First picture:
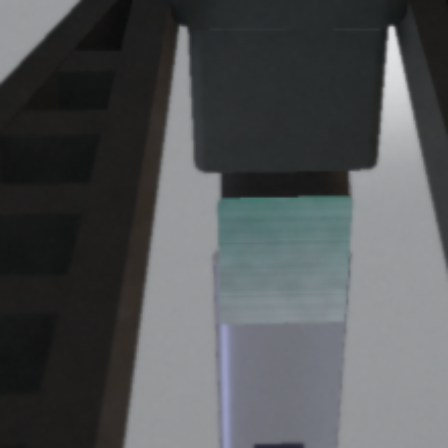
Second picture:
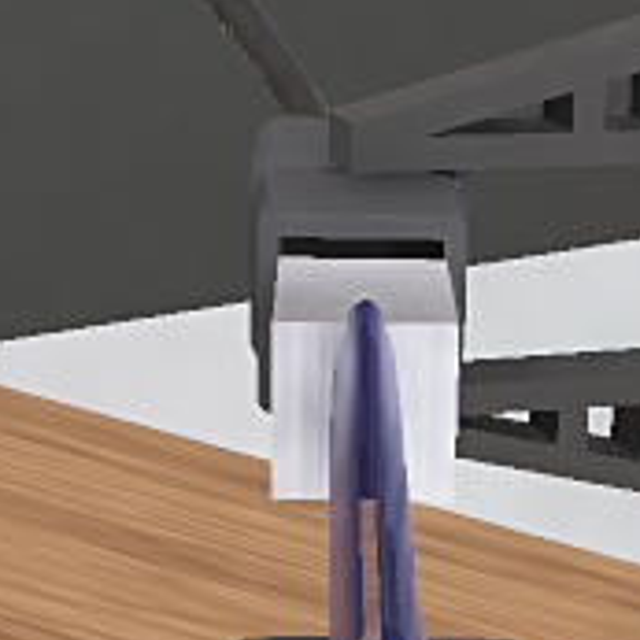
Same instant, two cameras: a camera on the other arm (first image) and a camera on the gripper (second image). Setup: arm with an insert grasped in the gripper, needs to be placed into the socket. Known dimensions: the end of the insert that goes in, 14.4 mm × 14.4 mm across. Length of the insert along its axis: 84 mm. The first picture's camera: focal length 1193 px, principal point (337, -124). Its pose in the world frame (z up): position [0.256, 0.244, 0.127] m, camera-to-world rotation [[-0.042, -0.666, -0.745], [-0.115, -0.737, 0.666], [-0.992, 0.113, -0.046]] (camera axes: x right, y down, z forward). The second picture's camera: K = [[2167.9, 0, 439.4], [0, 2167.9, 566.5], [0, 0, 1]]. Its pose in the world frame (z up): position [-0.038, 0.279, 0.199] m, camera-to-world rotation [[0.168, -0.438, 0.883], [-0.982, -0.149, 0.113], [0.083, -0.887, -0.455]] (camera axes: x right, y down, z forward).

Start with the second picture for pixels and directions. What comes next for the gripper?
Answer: It's lined up and straight, so slide it straight in.
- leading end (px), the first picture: (284, 147)
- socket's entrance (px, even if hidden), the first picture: (285, 105)
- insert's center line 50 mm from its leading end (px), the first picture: (279, 398)
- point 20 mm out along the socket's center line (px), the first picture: (282, 224)
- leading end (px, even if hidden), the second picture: (361, 337)
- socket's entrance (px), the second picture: (360, 318)
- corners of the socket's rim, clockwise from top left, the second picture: (279, 236), (443, 239), (439, 396), (279, 394)
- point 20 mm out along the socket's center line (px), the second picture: (363, 381)
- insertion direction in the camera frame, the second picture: [-0.04, -0.37, 0.93]
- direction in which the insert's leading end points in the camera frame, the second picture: [-0.04, -0.37, 0.93]
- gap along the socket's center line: 6.6 mm
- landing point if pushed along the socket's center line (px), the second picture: (360, 318)
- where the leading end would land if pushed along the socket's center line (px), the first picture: (285, 105)
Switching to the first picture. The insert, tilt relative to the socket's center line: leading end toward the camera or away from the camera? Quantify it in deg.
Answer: 0 degrees
